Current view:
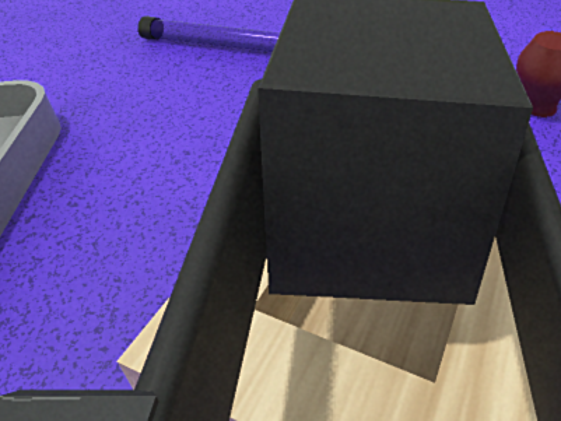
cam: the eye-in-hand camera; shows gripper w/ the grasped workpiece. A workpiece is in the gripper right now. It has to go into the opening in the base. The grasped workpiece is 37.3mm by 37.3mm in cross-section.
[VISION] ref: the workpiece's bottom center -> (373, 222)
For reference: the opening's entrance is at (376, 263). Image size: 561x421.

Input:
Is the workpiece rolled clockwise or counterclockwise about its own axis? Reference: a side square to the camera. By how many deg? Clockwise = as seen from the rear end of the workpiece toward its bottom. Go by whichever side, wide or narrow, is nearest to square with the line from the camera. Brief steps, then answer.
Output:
Across its bottom, its midline runs from (288, 217) to (458, 228)
Square to the camera, that would run from (289, 213) to (459, 232)
So it's rolled about 4° counterclockwise
Answer: Counterclockwise, 4 degrees
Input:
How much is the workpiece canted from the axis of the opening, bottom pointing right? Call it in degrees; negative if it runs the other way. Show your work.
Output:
Bottom at (373, 222)
30 mm back along its center line: (386, 106)
If it were straight, that would be at (372, 110)
The difference has a component of 14.8 px right
At about 5.56 px/mm, that's 14.8 / 5.56 = 2.7 mm
Its rear end leans asin(2.7 / 30) = 5° that way, so its bottom points left
Answer: -5
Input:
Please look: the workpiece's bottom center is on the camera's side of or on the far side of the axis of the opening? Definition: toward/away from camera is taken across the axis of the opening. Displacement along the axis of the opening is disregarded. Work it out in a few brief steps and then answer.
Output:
Bottom at (373, 222), opening at (376, 263)
Gap along the axis ≈ 15.0 mm
Pushed straight in, it lands at (374, 266)
Its miss has a component of 3.8 px towards the camera
Scale that way ≈ 3.74 px/mm
Offset = 3.8 / 3.74 = 1.0 mm
Answer: Camera's side
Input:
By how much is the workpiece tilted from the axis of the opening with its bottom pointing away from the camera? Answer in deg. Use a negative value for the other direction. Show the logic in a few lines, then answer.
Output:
Bottom at (373, 222)
30 mm back along its center line: (386, 106)
If it were straight, that would be at (372, 110)
The difference has a component of 4.5 px away from the camera
At about 3.35 px/mm, that's 4.5 / 3.35 = 1.3 mm
Its rear end leans asin(1.3 / 30) = 2° that way, so its bottom points towards the camera
Answer: -2
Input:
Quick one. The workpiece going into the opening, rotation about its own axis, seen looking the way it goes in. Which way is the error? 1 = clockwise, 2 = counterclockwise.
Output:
2
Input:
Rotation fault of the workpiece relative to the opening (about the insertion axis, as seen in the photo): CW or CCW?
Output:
CCW
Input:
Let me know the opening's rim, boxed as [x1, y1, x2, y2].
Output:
[251, 180, 482, 383]
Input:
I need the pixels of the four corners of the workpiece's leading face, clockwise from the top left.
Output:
(300, 161), (448, 171), (471, 304), (271, 293)
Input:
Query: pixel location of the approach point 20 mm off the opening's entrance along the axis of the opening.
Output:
(375, 203)
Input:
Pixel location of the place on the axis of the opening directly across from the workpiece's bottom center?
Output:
(375, 219)
